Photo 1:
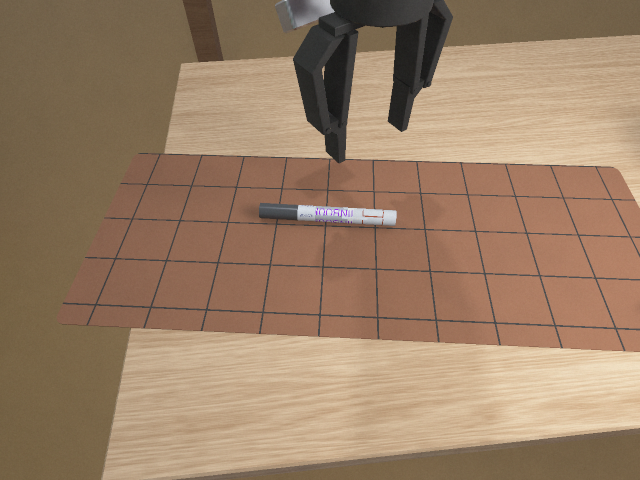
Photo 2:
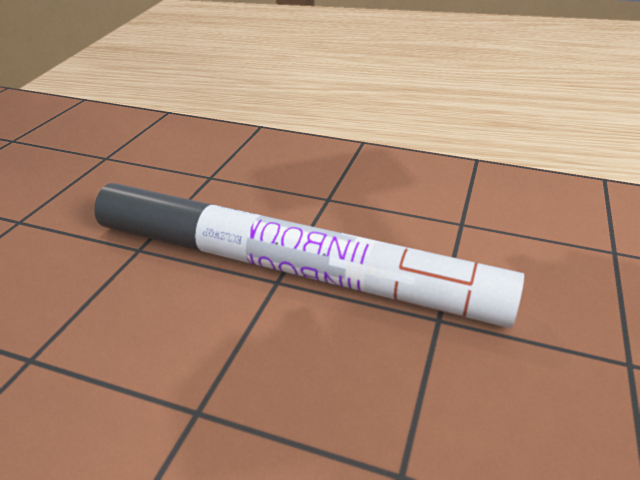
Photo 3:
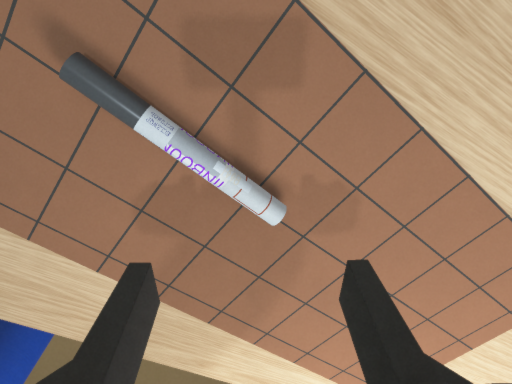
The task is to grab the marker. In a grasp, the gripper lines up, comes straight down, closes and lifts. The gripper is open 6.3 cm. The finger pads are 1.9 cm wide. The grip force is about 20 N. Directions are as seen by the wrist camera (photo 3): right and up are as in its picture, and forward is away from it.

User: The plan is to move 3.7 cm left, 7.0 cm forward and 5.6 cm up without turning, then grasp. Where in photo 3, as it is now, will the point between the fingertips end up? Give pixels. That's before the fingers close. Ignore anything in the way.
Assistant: (188, 148)

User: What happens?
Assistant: It's held firmly, and lifts cleanly.
